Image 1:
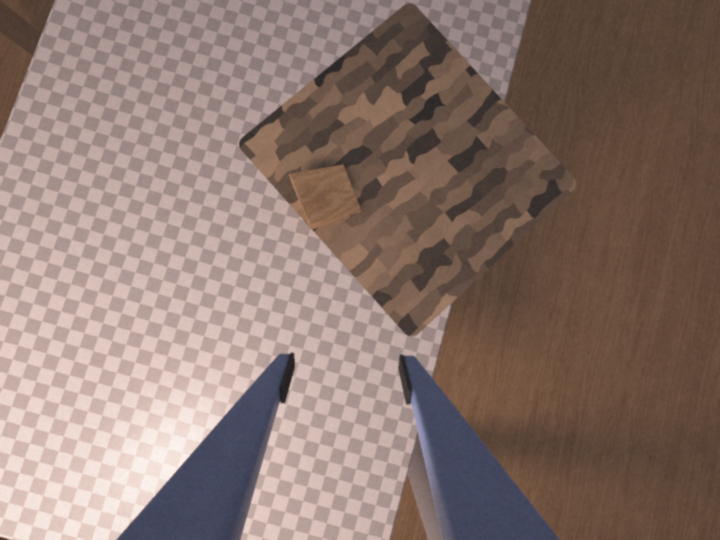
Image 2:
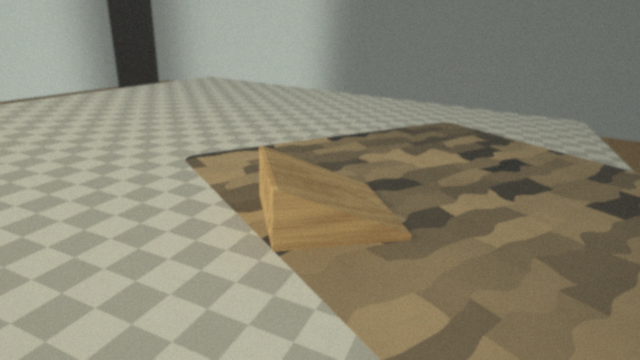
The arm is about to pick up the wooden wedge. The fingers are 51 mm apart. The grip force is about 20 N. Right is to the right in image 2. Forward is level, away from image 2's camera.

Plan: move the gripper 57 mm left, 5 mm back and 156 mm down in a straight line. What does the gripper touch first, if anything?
Nothing
